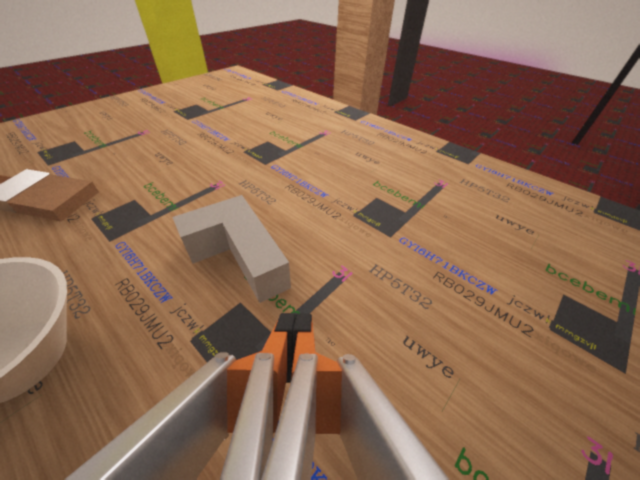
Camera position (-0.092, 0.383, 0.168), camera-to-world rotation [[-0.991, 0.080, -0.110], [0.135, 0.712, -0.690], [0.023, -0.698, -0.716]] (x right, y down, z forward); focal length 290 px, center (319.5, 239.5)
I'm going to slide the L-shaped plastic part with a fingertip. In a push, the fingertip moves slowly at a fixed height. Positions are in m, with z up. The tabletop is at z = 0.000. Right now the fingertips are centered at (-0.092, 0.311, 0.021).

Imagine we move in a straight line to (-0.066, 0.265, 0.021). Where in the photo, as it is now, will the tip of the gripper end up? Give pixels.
(249, 272)

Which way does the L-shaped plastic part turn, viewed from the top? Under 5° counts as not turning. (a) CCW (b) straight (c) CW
b
